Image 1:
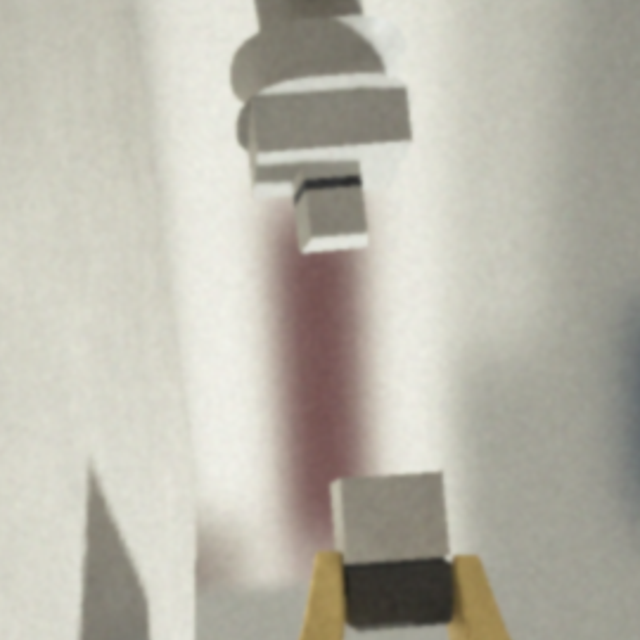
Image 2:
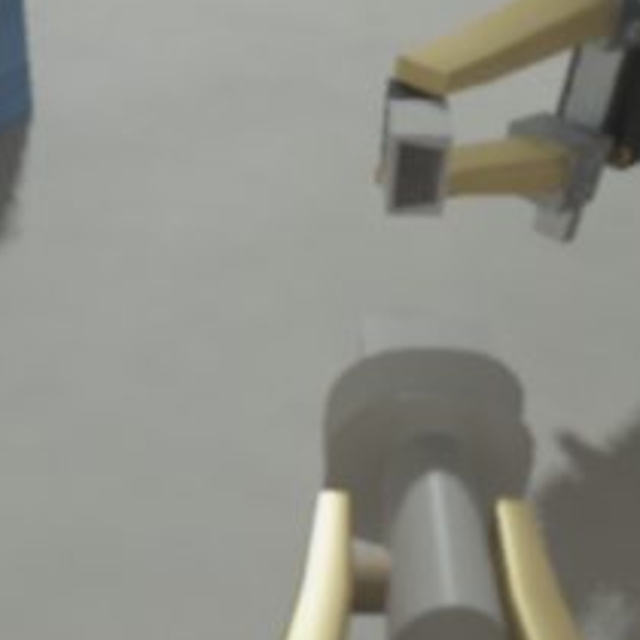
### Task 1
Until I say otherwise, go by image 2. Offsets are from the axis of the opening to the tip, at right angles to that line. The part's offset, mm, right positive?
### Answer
-4.1 mm
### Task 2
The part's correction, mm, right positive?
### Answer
4.1 mm
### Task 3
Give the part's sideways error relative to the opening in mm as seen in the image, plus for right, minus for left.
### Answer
-4.1 mm
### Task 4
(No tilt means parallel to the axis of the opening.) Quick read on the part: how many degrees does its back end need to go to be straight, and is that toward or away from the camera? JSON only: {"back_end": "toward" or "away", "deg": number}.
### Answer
{"back_end": "toward", "deg": 2.1}
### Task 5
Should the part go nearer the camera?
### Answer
Yes
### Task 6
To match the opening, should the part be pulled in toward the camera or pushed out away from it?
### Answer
Pulled in
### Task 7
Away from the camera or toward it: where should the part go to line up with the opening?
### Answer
Toward it
